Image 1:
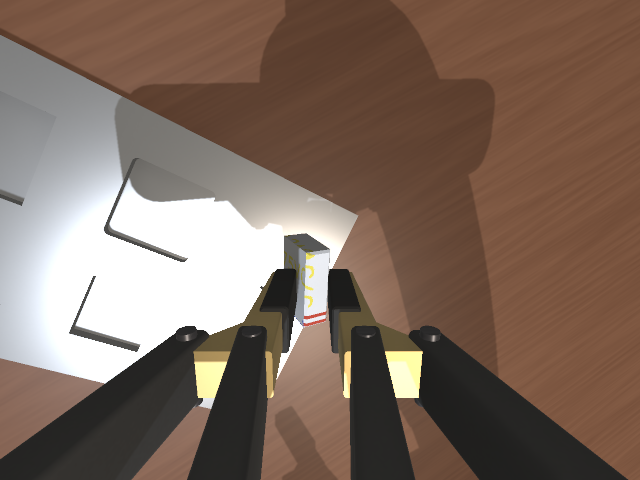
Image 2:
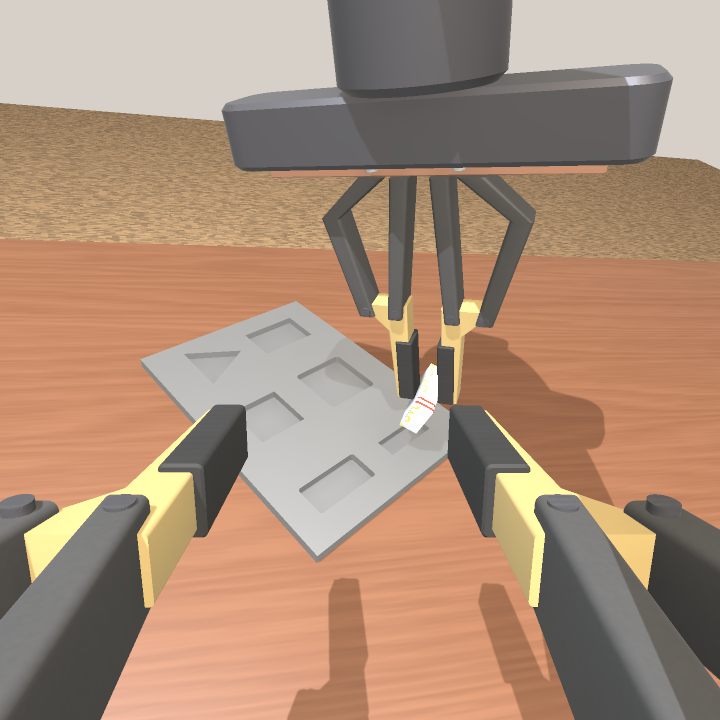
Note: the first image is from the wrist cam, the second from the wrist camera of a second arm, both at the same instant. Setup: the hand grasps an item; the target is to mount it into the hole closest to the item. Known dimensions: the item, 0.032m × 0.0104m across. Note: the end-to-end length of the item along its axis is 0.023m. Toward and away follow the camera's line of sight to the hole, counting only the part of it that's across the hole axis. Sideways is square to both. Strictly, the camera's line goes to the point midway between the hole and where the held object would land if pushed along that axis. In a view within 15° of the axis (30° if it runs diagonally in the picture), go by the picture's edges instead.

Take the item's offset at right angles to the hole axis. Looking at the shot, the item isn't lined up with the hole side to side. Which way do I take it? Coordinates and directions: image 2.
Left

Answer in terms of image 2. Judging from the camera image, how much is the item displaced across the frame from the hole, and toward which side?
2.4 mm toward the right

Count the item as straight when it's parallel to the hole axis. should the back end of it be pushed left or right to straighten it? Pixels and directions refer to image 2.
left

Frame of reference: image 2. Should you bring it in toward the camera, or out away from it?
In toward the camera

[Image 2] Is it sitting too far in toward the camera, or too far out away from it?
Too far out away from it

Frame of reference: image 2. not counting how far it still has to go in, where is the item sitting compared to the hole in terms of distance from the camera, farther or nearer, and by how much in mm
farther, 3.3 mm

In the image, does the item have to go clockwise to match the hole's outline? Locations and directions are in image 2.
Yes.

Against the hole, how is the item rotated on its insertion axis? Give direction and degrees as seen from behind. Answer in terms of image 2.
Anticlockwise 26.6°

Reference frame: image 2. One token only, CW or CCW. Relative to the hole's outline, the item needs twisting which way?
CW

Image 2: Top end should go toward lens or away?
away

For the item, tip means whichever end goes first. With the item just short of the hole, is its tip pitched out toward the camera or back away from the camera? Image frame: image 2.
Back away from the camera
